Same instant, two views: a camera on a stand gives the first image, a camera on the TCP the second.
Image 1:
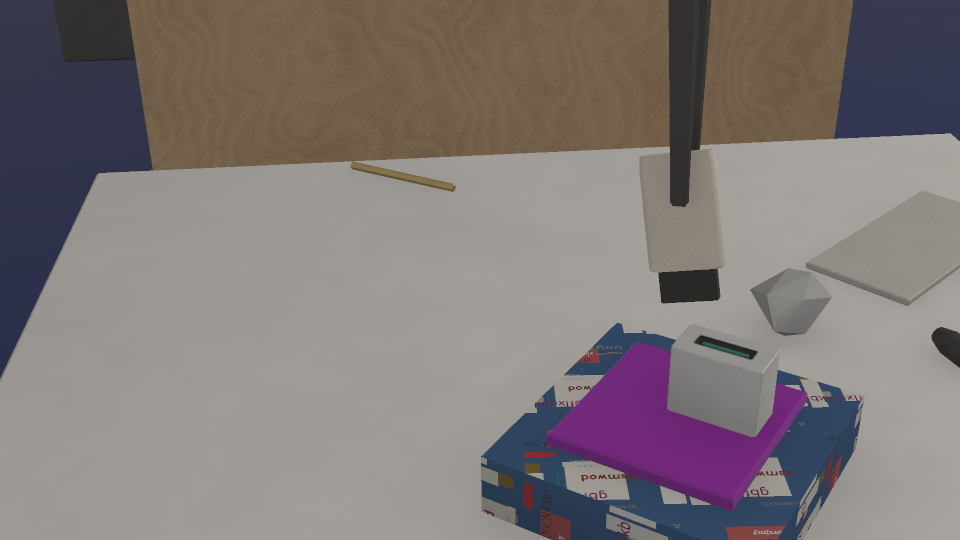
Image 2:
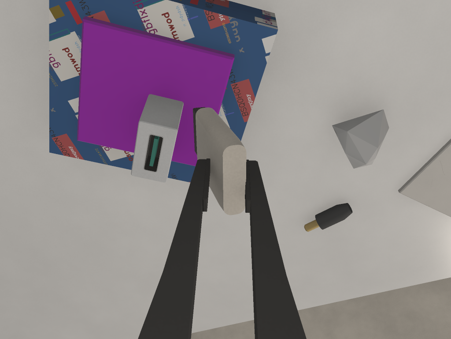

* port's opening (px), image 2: [153, 153]
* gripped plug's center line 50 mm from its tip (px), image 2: [231, 177]
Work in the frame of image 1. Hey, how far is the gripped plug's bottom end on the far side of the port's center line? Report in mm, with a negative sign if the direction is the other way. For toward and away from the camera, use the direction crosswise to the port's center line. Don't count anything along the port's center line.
+25
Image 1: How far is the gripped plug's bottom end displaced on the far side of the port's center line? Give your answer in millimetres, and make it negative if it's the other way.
+25
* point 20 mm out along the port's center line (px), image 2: [145, 180]
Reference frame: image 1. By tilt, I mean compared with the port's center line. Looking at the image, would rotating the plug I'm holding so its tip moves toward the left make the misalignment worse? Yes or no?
No
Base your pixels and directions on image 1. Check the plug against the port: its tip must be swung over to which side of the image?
Left
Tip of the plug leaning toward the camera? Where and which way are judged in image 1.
Yes
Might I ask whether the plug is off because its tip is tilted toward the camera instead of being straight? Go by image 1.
Yes
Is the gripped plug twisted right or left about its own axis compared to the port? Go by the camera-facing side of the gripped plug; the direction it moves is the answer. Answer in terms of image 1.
right
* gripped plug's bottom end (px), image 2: [200, 129]
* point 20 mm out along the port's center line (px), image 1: [730, 296]
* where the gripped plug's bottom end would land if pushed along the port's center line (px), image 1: [690, 307]
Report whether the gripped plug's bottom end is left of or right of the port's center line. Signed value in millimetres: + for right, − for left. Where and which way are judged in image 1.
-13
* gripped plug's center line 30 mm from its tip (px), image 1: [682, 217]
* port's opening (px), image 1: [725, 347]
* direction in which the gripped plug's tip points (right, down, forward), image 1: [0.12, 0.98, 0.14]
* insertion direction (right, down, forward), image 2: [0.03, -0.61, 0.79]
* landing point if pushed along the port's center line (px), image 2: [200, 126]
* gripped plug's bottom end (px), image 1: [690, 300]
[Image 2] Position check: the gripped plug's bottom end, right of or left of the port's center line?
right
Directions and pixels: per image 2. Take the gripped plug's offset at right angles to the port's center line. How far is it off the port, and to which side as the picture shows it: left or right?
19 mm to the right
